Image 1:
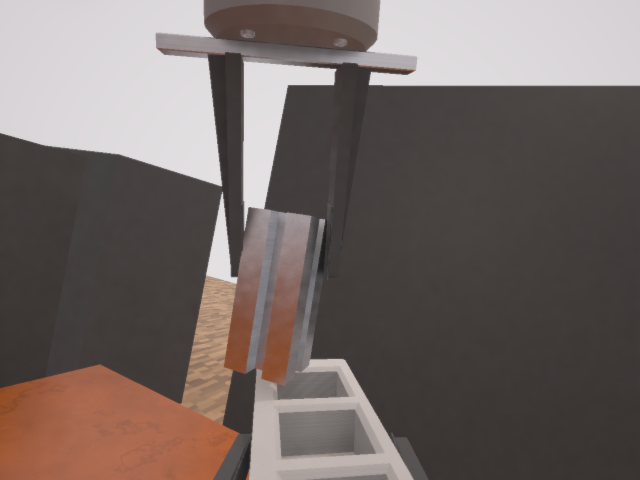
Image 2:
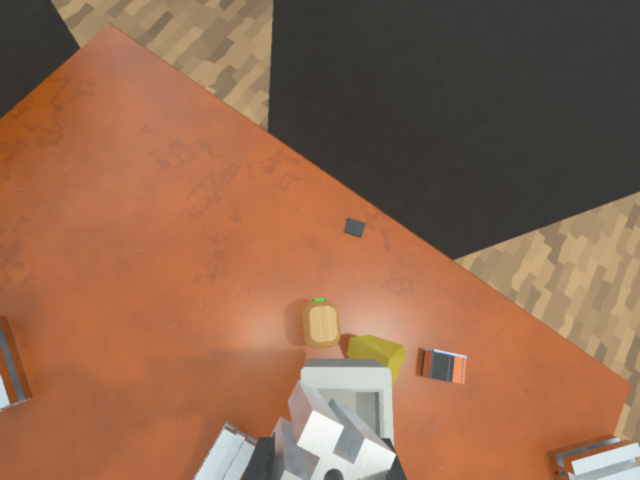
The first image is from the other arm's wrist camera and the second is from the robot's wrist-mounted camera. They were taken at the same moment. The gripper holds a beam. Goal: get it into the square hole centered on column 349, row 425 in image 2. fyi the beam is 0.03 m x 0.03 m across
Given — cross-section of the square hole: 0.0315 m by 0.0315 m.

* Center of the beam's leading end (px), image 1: [268, 366]
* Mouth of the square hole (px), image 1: [310, 381]
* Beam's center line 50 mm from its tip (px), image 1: [285, 261]
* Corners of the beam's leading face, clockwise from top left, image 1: [223, 367], [255, 350], [309, 365], [284, 386]
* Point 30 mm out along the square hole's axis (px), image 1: [311, 318]
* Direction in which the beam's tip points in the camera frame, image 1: [-0.16, 0.99, 0.02]
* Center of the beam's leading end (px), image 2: [310, 422]
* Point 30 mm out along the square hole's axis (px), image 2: [354, 442]
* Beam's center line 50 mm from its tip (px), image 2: [324, 456]
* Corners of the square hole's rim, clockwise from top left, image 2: [319, 392], [379, 392], [381, 459], [318, 459]
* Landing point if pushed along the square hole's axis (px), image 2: [311, 419]
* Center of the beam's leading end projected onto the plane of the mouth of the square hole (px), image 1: [268, 380]

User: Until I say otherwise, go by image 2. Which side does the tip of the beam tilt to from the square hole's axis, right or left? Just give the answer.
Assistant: Left

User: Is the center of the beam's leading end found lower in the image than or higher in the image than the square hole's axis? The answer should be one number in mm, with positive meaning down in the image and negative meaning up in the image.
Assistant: -2.6

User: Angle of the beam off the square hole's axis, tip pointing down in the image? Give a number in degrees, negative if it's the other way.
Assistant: -0.3

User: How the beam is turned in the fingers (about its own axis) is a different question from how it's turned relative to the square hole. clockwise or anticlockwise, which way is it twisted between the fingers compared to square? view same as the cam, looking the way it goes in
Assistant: clockwise

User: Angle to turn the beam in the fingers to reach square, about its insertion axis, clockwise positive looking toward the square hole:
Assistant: -26.9°

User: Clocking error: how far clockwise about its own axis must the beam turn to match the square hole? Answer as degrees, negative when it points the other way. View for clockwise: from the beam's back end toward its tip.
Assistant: -26.9

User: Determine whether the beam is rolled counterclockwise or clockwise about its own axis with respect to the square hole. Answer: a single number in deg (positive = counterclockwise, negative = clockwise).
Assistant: -26.9

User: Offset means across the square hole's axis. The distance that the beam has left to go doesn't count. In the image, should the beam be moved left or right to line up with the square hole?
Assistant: Right

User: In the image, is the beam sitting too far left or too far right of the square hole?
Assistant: Left

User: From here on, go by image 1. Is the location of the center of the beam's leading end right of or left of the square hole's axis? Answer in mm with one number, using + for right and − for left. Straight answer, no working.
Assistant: -19.9

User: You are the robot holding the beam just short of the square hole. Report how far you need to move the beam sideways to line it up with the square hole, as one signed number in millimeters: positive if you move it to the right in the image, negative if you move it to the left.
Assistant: +19.9 mm
